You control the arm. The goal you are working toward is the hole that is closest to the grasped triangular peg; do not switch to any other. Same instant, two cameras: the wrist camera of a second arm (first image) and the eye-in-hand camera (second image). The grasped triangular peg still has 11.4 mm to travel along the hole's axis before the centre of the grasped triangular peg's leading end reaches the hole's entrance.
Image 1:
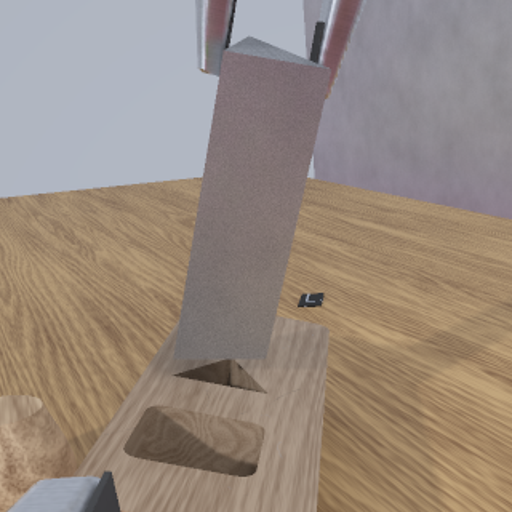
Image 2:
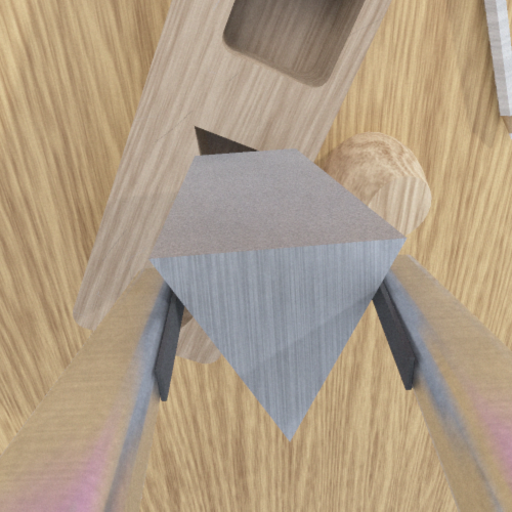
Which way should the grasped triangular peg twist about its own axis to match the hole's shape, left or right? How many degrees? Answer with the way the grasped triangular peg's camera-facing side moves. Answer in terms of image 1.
left, 26°
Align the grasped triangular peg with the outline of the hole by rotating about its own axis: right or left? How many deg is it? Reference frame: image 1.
left, 26°
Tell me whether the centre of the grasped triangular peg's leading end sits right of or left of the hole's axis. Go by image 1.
left
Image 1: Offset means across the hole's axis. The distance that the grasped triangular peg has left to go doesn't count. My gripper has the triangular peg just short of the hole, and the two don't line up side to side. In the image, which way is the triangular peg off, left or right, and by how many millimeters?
Left, 6 mm
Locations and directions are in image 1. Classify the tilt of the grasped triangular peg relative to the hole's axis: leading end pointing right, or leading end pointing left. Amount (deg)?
left, 1°
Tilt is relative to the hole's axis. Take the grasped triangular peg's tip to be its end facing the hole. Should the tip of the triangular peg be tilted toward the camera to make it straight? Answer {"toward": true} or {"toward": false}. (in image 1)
{"toward": true}
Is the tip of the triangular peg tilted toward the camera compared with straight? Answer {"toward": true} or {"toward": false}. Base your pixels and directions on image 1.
{"toward": false}
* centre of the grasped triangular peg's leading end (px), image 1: (213, 344)
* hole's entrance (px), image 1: (224, 375)
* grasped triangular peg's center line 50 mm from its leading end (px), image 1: (238, 213)
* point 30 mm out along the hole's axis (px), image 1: (237, 296)
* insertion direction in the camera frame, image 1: [-0.21, 0.92, 0.32]
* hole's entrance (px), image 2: (230, 168)
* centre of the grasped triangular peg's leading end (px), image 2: (247, 180)
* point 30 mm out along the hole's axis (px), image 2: (229, 201)
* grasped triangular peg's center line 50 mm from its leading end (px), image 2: (257, 218)
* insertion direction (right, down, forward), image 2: [-0.02, -0.40, 0.92]
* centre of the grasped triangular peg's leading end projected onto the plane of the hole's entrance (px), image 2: (246, 169)
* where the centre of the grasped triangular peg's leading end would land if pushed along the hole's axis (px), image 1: (208, 373)
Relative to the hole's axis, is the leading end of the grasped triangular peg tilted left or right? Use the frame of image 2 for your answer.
left
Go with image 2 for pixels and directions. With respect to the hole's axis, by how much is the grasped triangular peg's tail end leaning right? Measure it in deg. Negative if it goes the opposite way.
2
